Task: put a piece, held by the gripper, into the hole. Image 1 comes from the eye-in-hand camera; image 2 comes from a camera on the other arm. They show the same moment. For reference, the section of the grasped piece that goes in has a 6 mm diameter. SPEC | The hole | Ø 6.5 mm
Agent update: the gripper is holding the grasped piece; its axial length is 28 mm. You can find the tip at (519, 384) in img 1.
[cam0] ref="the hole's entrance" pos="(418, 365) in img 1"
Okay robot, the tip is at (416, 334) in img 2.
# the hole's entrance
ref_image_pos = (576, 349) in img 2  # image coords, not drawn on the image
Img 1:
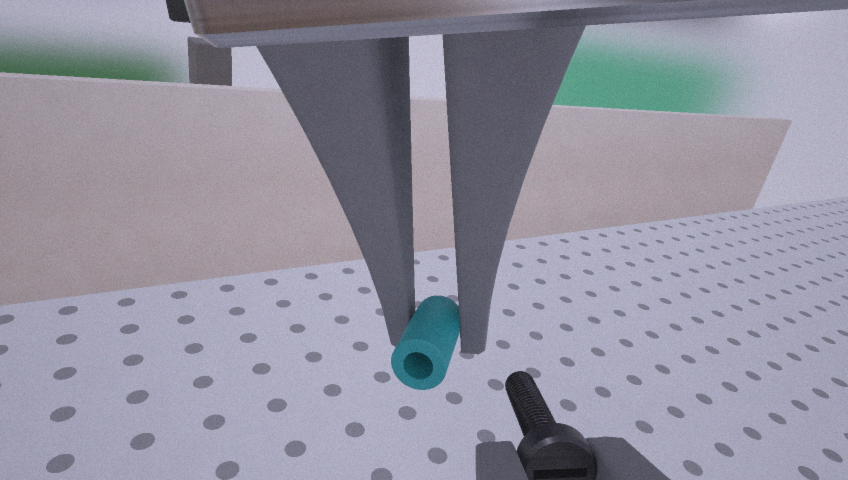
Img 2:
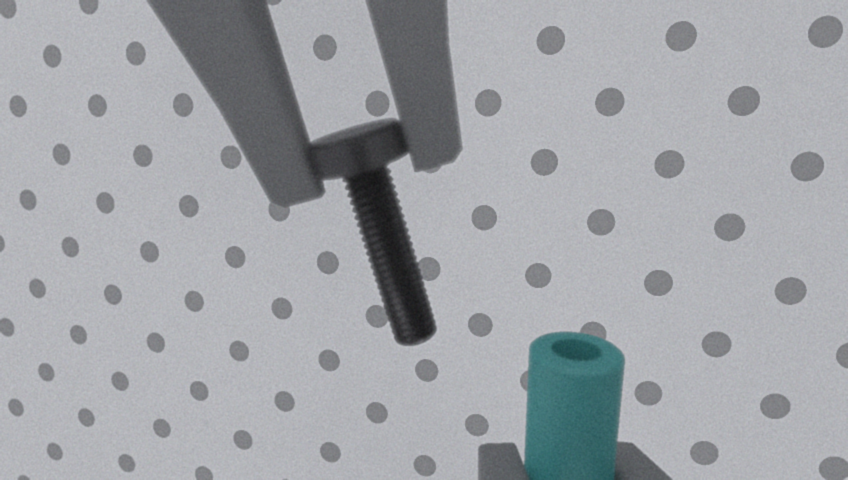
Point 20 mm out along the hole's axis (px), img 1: (391, 425)
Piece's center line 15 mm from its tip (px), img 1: (538, 425)
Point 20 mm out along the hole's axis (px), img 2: (586, 200)
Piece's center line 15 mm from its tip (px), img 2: (384, 231)
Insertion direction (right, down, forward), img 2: [0.01, 0.97, 0.24]
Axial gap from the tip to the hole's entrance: 2.1 mm
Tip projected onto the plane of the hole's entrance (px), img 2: (416, 348)
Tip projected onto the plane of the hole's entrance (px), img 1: (519, 378)

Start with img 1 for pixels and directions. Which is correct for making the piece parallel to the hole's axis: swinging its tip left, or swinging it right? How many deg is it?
13 deg right

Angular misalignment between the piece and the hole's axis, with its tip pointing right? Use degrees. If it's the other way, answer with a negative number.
-13

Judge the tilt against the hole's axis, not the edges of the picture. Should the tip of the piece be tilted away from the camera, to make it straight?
No

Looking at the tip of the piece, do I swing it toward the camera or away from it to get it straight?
Toward

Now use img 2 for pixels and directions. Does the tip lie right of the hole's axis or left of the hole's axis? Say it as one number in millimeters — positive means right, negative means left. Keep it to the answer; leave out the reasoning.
-21.1

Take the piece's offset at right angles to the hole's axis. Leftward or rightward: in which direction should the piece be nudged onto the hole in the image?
Rightward
